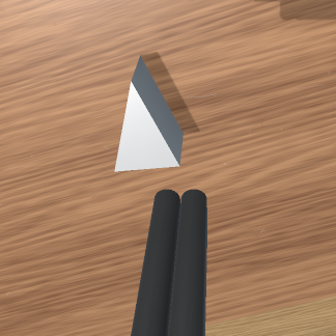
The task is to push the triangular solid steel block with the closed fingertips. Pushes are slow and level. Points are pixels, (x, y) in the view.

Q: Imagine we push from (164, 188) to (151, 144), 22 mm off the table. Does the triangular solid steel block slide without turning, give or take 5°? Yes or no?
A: Yes
